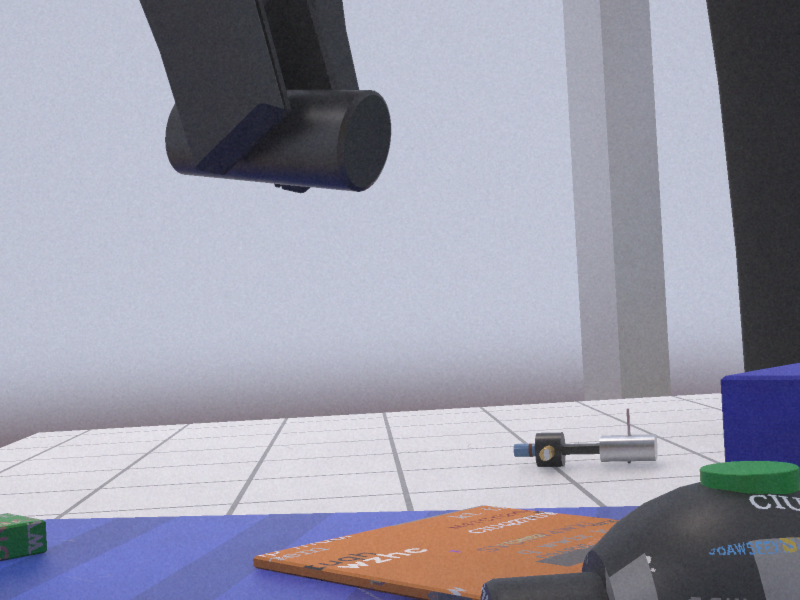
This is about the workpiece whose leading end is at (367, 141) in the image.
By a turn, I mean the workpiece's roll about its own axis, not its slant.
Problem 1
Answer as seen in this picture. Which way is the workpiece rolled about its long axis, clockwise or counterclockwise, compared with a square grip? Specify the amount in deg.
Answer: 1 degree clockwise
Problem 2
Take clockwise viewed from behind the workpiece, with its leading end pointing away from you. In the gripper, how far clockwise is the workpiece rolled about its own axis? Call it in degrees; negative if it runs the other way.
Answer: -1
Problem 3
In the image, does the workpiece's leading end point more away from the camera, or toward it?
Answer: toward
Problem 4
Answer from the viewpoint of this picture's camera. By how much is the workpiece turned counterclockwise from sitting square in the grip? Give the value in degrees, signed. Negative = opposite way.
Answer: -1
